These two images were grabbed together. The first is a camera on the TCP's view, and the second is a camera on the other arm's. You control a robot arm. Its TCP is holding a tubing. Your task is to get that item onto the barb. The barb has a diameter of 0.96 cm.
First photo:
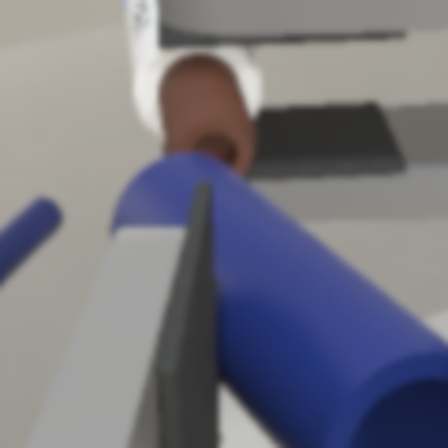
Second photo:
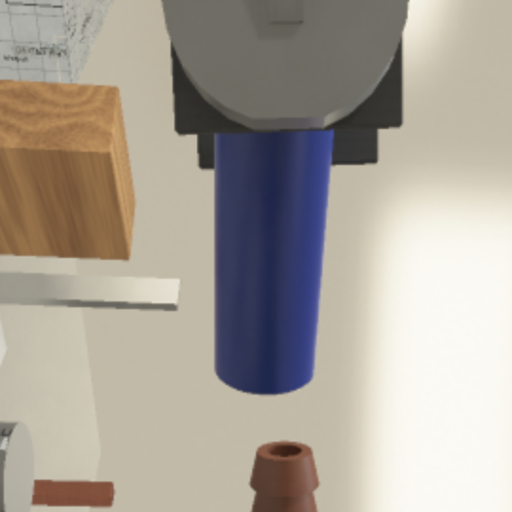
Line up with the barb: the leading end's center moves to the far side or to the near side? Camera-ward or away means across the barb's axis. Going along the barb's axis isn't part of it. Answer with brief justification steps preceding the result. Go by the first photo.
The first photo: leading end at (180, 222), barb at (214, 154)
The second photo: leading end at (264, 370), barb at (284, 450)
Let g be the gap along the axis, d the offset away from the first photo's camera, and s the offset to the right in the first photo
s ≈ -4.5 mm
In the first photo it looks 5.3 mm out along the axis: 0.35 g + 0.93 d + 0.04 s = 5.3
In the second photo it looks 10.9 mm out along the axis: 0.94 g - 0.05 d - 0.34 s = 10.9
Solving: g = 10.1 mm, d = 2.1 mm
Answer: near side
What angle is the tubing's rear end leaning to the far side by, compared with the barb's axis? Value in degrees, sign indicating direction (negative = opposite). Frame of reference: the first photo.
-1
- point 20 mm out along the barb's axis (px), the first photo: (233, 233)
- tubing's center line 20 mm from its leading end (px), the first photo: (257, 296)
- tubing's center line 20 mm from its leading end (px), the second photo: (270, 227)
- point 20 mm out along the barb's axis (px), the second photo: (284, 302)
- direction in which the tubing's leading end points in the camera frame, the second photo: [-0.05, 0.83, 0.56]
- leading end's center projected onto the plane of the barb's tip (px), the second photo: (265, 440)
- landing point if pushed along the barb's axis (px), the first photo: (173, 183)
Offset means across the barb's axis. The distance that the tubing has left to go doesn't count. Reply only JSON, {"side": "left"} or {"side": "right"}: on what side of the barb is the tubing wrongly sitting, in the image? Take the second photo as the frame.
{"side": "left"}
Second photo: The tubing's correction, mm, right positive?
2.7 mm
